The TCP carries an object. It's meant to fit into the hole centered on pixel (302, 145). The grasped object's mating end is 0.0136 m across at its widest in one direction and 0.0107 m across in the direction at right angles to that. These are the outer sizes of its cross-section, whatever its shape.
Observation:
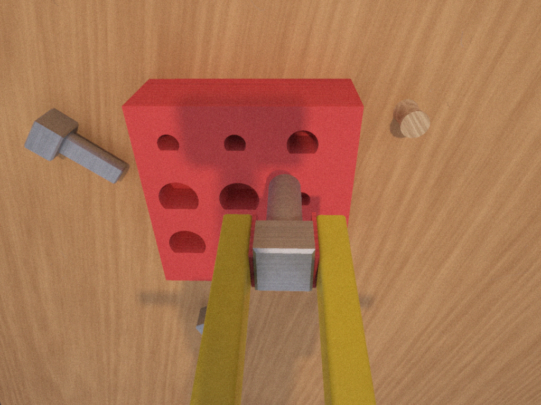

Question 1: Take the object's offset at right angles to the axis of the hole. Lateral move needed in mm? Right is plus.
8.5 mm
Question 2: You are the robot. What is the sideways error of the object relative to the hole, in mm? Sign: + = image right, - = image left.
-8.5 mm
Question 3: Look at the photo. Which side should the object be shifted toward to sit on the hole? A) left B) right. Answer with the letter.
B
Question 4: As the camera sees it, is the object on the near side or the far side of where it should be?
the far side
